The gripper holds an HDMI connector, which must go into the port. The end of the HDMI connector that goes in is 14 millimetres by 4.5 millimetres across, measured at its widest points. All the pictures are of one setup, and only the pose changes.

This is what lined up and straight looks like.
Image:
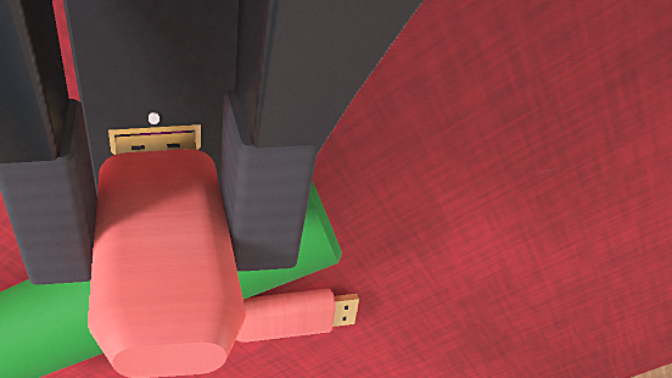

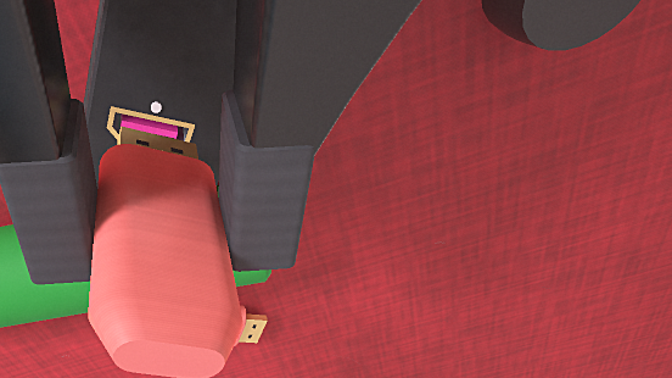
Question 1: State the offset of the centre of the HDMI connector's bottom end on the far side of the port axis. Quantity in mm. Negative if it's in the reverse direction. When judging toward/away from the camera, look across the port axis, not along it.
-1.5
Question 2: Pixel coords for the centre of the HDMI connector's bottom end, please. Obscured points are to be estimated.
(155, 145)

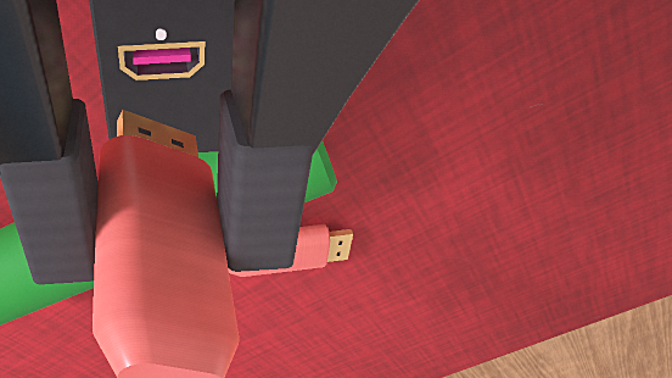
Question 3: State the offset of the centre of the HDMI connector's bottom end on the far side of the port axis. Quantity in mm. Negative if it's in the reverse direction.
4.1
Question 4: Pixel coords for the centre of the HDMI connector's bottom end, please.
(154, 131)

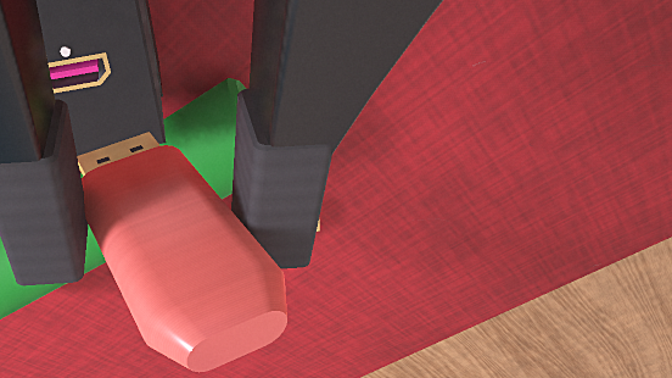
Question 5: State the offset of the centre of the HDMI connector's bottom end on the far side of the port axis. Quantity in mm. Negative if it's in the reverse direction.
-2.0
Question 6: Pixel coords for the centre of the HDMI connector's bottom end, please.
(115, 154)

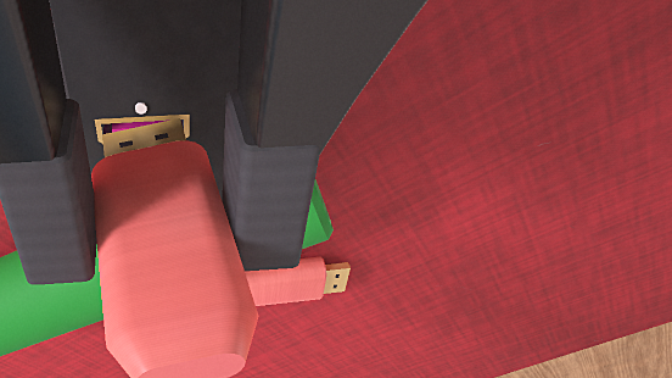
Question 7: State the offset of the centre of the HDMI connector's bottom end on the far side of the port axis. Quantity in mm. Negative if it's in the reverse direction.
-0.1
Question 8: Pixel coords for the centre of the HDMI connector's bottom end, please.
(143, 136)

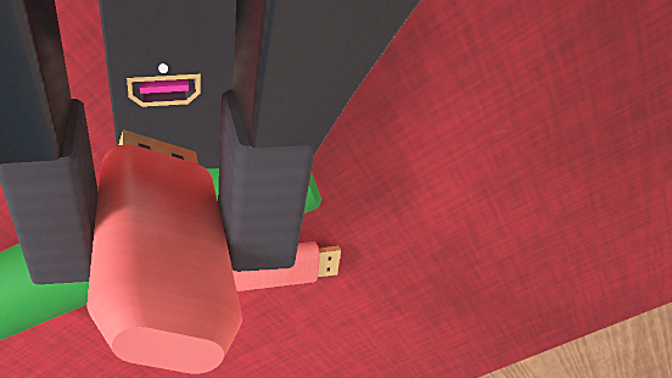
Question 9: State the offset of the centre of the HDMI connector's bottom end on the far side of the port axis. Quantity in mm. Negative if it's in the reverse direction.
-2.6
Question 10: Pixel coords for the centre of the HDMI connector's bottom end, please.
(156, 150)

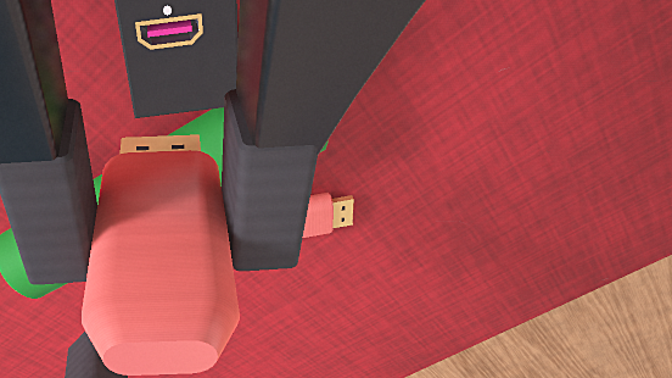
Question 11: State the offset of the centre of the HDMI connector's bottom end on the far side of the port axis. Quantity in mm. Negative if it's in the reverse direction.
2.0
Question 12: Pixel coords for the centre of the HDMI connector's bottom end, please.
(161, 146)

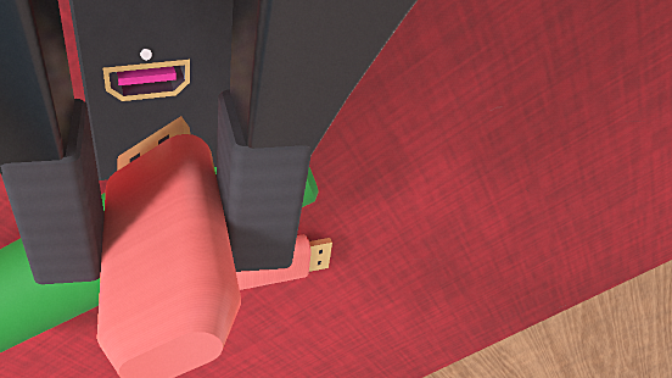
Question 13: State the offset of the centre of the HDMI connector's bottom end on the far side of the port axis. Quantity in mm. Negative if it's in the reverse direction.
5.4
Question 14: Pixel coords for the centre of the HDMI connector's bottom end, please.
(155, 145)
